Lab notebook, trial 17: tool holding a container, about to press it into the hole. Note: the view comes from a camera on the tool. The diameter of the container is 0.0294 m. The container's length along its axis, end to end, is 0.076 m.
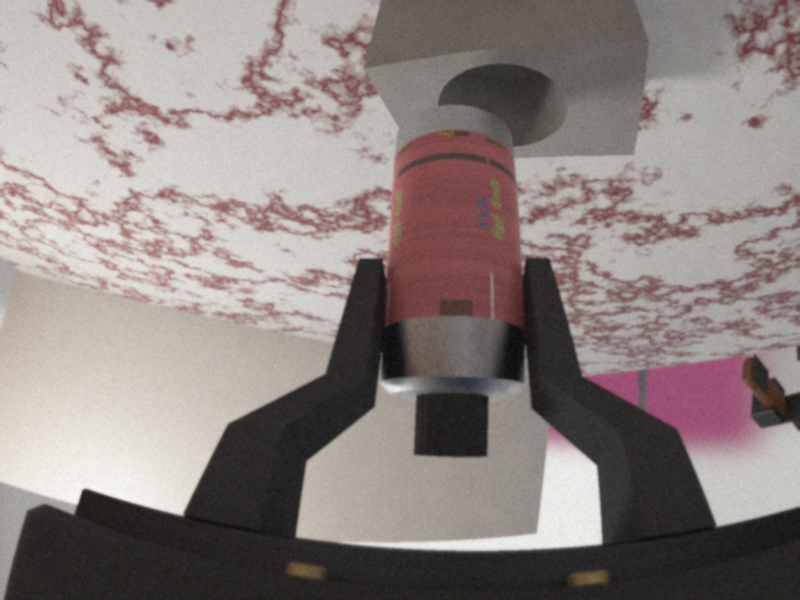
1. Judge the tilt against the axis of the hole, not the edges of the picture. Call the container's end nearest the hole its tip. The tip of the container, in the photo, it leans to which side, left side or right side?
left
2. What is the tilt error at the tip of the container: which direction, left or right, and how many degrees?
Left, 4°
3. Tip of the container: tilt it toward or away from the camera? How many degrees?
Toward, 2°
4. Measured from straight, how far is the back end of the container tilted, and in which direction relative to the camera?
2°, toward the camera
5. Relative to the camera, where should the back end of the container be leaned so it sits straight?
Away from the camera
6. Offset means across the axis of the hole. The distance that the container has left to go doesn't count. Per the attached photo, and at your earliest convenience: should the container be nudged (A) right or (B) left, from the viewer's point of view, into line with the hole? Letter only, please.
A
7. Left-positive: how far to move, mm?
-13.0 mm
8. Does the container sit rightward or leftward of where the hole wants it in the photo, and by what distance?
Leftward, 13.0 mm
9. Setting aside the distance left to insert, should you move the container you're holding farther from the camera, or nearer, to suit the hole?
Farther
